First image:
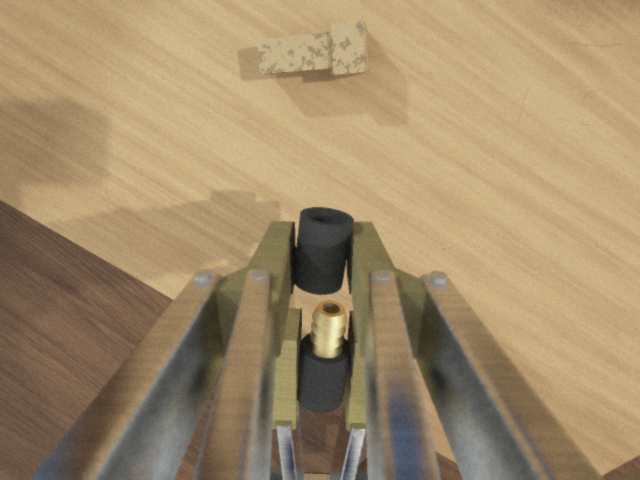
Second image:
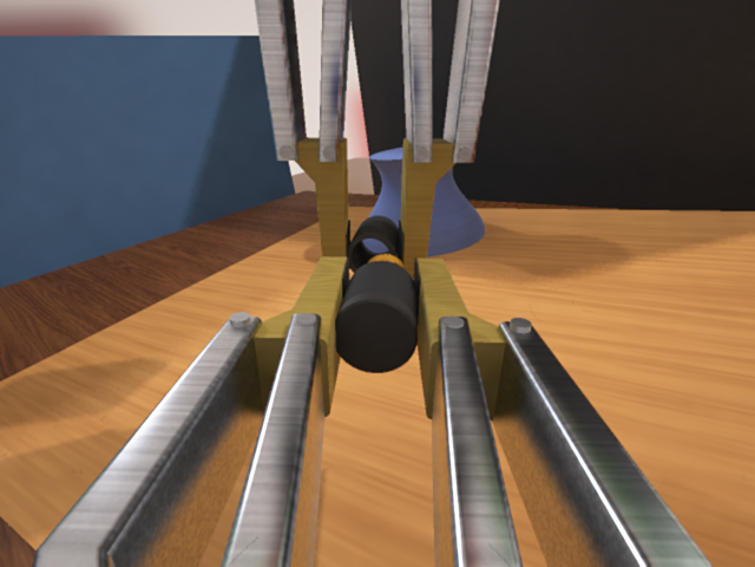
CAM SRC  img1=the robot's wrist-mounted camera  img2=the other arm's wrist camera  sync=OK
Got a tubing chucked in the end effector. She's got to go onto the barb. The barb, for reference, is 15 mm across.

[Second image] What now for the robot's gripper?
Move the tubing 6.6 mm right and 1.4 mm towards the camera. Then guide it straight on.
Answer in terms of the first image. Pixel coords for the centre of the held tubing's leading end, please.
(317, 281)
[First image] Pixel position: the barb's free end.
(330, 308)
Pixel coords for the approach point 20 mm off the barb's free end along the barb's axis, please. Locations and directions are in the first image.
(336, 265)
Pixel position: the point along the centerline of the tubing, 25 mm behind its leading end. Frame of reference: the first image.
(326, 223)
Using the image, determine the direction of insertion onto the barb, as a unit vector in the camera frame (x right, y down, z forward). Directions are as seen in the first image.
[-0.10, 0.91, 0.41]
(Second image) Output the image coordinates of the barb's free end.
(386, 269)
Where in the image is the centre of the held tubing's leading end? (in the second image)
(370, 257)
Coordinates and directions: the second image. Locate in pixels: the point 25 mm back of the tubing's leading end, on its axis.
(377, 238)
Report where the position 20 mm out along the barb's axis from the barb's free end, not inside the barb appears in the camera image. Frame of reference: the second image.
(389, 250)
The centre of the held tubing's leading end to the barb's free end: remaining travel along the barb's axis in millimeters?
11.9 mm
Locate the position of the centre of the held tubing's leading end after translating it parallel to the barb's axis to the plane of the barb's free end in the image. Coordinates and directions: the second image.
(367, 268)
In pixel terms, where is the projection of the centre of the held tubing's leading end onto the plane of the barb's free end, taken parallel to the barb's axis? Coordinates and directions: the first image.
(314, 306)
